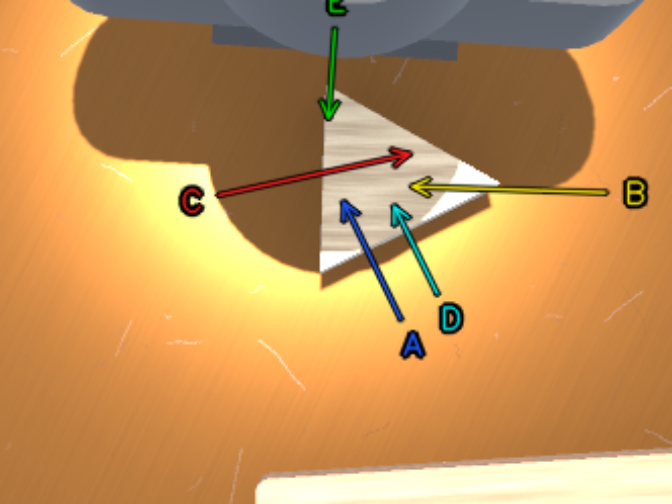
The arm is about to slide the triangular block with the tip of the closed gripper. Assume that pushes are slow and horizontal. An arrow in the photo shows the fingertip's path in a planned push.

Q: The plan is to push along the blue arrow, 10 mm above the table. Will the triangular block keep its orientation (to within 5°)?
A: No
